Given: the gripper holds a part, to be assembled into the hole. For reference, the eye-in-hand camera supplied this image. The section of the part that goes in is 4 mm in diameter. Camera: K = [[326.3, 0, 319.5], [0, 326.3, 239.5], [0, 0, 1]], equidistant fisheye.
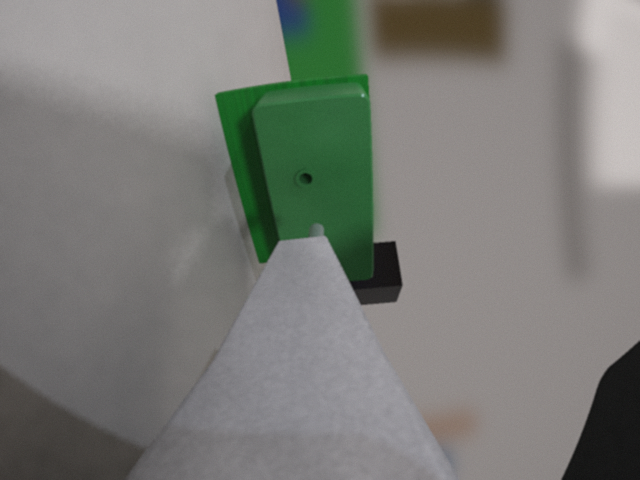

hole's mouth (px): [305, 178]
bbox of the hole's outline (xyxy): [299, 173, 312, 184]
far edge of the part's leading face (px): [316, 234]
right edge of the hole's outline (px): [312, 179]
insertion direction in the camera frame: [0.00, -0.63, 0.78]
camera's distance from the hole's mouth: 11.0 cm
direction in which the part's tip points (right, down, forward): [0.03, -0.47, 0.88]
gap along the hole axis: 26.9 mm
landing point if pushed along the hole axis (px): [317, 181]
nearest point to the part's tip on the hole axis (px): [302, 226]

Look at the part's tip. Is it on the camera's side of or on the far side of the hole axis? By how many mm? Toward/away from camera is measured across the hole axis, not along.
0.7 mm to the far side

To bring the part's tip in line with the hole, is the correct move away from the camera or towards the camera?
towards

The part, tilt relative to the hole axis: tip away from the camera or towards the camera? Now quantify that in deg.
Can't tell exactly from this view: somewhere between 3.0° away and 32.0° away. A closer look or another angle would help.
